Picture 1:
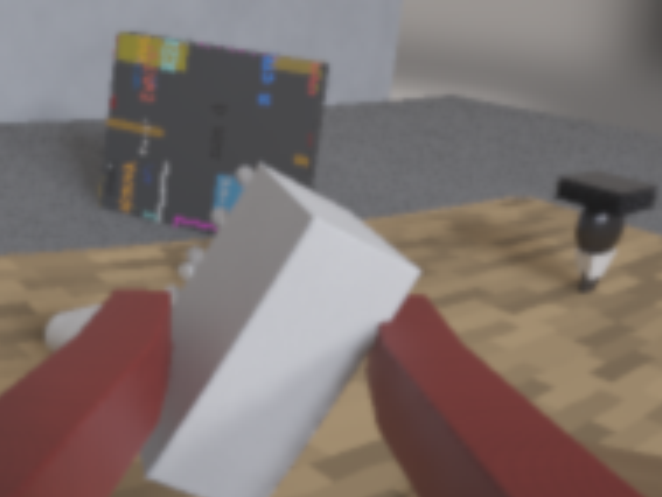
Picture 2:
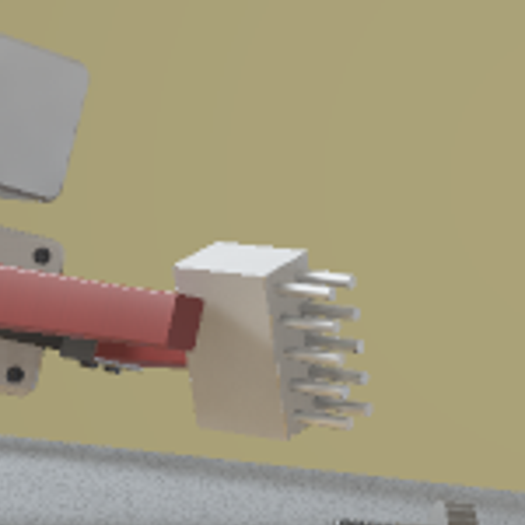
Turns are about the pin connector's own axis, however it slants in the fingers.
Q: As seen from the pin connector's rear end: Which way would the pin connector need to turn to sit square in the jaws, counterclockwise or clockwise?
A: Counterclockwise
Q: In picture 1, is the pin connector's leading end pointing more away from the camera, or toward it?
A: Away
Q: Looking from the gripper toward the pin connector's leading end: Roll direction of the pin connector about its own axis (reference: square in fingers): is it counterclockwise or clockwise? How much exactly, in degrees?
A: Clockwise, 31°
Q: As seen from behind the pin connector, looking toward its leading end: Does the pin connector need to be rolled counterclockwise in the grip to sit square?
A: Yes
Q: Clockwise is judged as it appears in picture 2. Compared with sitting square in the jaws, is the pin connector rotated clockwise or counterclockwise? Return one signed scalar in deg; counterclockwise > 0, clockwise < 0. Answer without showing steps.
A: 31
